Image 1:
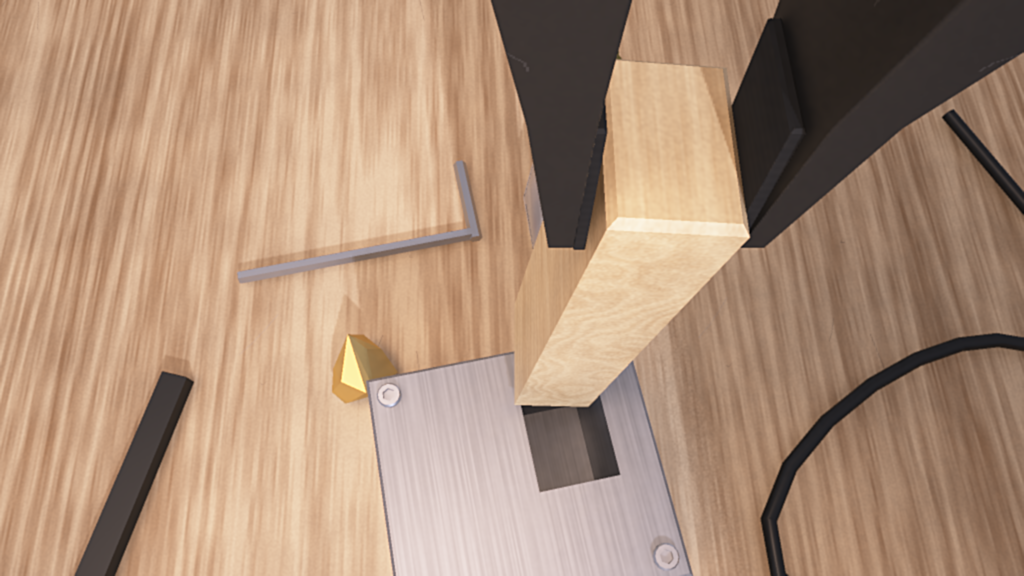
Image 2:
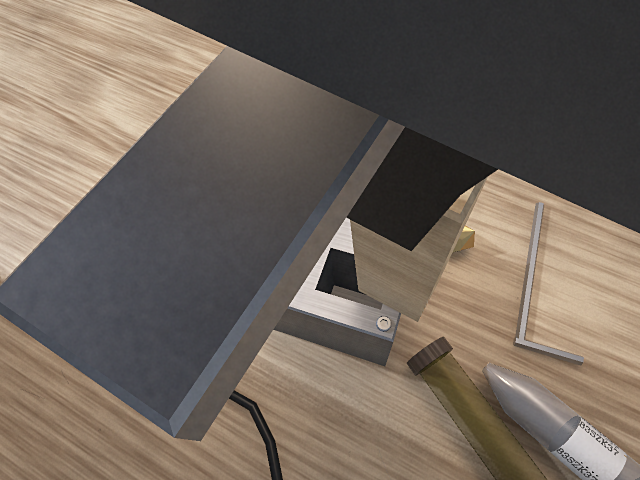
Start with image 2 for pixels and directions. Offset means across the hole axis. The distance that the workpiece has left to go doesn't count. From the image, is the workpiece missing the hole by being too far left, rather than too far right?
No
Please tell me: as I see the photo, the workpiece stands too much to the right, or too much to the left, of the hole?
Too much to the right
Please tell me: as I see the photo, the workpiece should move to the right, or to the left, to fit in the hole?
To the left
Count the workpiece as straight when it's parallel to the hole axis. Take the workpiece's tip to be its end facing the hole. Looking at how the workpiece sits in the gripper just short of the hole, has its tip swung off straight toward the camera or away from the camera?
Its tip has swung 6° away from the camera.
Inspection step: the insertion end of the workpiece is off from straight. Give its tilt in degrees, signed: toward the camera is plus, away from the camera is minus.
-6°
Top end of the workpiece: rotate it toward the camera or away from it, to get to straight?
Away
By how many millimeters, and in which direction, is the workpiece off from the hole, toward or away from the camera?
2.4 mm toward the camera
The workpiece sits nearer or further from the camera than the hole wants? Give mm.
Nearer, 2.4 mm.
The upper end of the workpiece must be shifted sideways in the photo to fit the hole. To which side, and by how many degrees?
Right, 2°
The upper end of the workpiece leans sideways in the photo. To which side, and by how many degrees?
Left, 2°
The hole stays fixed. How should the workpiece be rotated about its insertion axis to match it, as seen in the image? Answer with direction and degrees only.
counterclockwise 12 degrees
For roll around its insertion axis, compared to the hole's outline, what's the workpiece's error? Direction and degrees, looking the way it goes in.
Clockwise 12°
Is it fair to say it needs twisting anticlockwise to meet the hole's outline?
Yes
